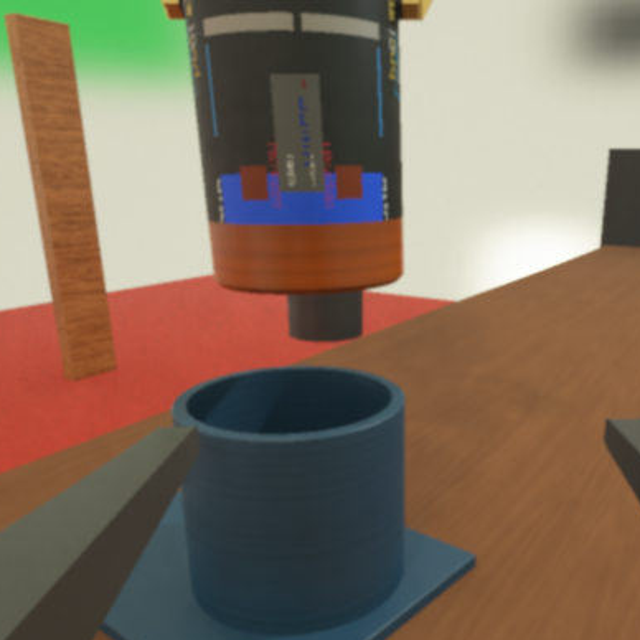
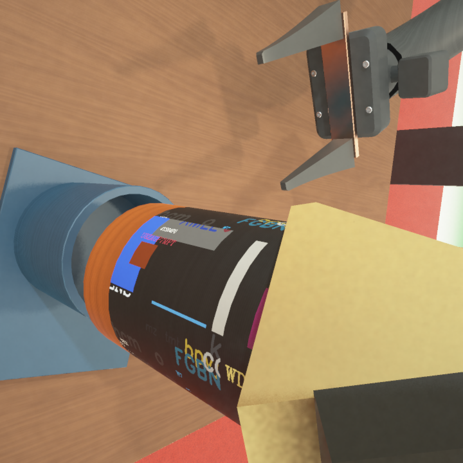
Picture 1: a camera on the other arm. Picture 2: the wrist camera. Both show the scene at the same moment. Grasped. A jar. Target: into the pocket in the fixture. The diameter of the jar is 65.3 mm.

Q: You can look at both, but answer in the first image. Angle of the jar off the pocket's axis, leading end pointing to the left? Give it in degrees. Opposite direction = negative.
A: -1
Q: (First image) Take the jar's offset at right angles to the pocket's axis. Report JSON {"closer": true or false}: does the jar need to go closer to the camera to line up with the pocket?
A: {"closer": true}
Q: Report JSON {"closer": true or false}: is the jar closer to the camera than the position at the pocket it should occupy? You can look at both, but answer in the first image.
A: {"closer": false}
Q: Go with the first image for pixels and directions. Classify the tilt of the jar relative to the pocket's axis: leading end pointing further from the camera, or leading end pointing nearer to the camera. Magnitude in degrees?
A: Nearer, 1 degree
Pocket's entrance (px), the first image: [291, 396]
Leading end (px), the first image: [311, 280]
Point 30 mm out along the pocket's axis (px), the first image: [287, 312]
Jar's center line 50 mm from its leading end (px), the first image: [301, 127]
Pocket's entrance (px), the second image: [134, 256]
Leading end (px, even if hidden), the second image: [151, 273]
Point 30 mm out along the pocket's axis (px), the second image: [167, 266]
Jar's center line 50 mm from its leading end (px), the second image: [231, 303]
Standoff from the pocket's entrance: 38.6 mm
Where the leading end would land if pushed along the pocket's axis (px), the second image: [108, 259]
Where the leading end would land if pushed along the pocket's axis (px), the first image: [315, 384]
